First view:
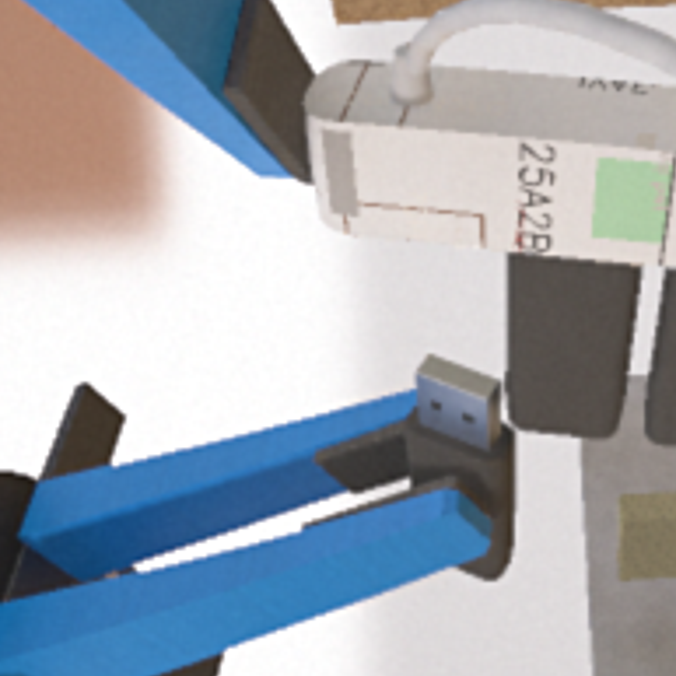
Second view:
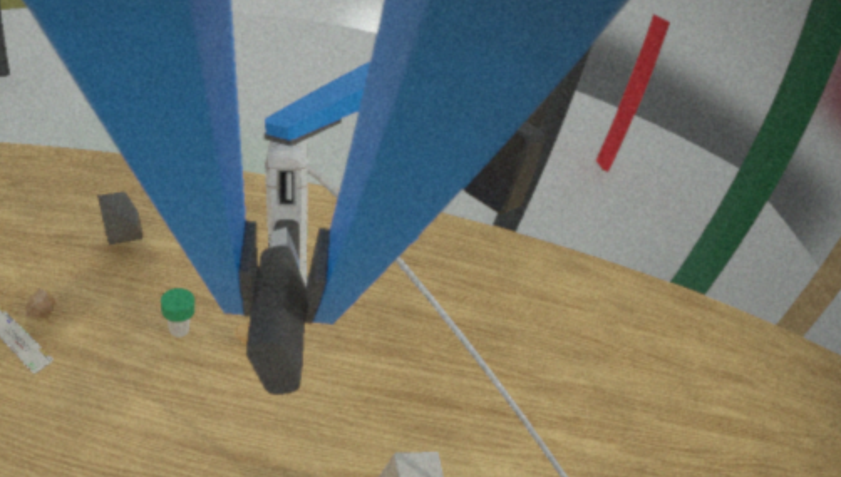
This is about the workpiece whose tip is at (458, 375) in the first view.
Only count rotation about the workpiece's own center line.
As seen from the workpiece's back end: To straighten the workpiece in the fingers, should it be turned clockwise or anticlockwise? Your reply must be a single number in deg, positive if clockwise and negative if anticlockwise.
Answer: +24
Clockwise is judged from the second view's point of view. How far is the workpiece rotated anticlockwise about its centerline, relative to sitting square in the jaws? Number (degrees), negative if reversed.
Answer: +24
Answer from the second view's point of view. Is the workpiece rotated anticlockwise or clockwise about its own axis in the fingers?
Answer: Anticlockwise
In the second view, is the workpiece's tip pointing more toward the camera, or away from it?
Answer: Away
